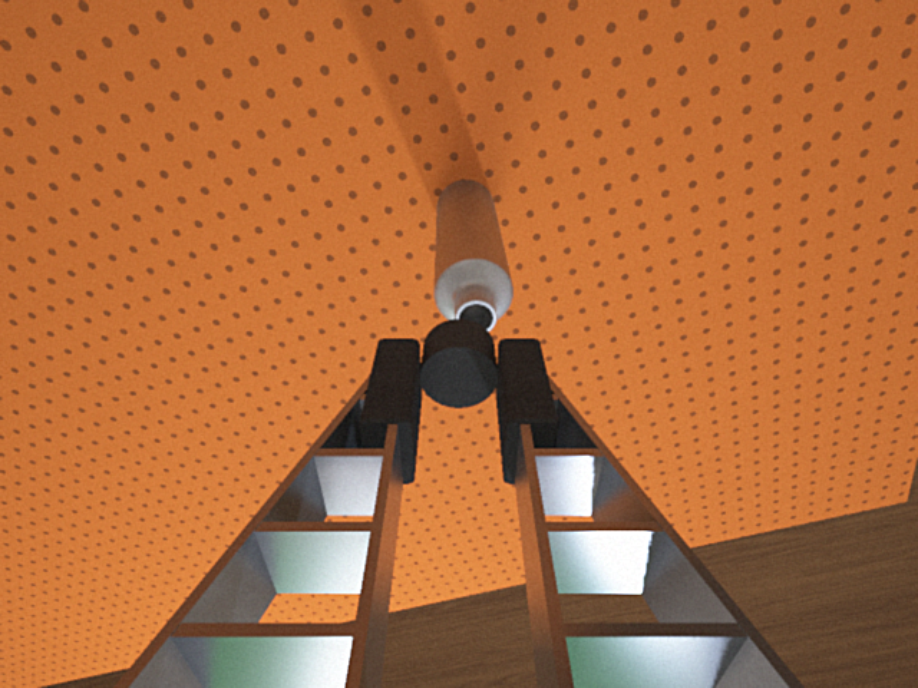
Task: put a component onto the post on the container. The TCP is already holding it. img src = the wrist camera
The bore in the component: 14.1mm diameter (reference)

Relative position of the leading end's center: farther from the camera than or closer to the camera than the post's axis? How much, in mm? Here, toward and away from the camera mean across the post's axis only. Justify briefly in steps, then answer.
Leading end at [458, 348], post at [476, 318]
Gap along the axis ≈ 21.2 mm
Pushed straight on, it lands at [457, 306]
Its miss has a component of 13.7 px closer to the camera
Scale that way ≈ 2.9 px/mm
Offset = 13.7 / 2.9 = 4.7 mm
Final answer: Closer, 4.7 mm
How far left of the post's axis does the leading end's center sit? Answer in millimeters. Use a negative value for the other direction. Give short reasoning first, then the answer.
Leading end at [458, 348], post at [476, 318]
Gap along the axis ≈ 21.2 mm
Pushed straight on, it lands at [457, 306]
Its miss has a component of 17.8 px left
Scale that way ≈ 3.4 px/mm
Offset = 17.8 / 3.4 = 5.2 mm
Final answer: 5.2
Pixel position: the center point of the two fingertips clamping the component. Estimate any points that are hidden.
[459, 368]
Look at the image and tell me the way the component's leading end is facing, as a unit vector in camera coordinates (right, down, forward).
[0.00, -0.57, 0.82]
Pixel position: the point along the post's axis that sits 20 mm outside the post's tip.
[479, 359]
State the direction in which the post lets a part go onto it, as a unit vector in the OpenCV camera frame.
[-0.02, -0.57, 0.82]
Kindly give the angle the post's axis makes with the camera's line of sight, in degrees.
32 degrees
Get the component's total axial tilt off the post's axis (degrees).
1 degree
